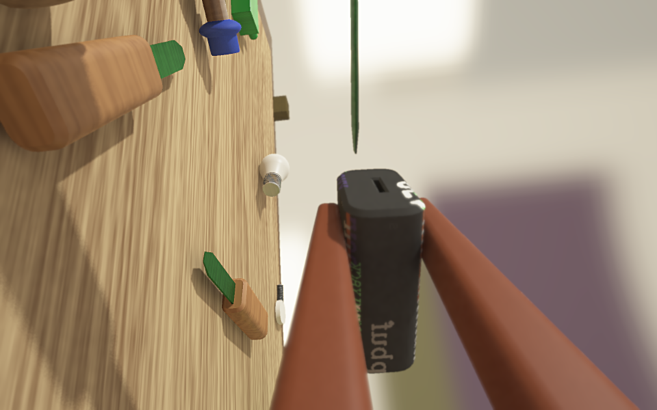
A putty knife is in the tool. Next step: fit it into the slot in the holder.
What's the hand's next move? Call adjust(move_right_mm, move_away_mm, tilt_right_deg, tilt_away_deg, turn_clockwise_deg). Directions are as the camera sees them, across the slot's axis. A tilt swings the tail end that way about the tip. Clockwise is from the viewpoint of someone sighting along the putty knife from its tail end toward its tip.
adjust(7.7, -0.7, 0, -2, -1)
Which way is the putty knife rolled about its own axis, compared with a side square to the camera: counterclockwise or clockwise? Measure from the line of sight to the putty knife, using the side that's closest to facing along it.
Counterclockwise
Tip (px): (355, 152)
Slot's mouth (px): (379, 184)
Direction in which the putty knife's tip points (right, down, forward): [0.03, 0.94, 0.34]
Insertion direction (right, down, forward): [0.04, 0.93, 0.38]
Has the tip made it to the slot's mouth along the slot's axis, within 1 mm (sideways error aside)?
No
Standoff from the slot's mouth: 10.6 mm
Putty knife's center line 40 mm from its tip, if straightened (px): (353, 8)
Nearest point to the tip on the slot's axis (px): (379, 152)
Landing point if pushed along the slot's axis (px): (355, 183)
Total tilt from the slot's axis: 2 degrees
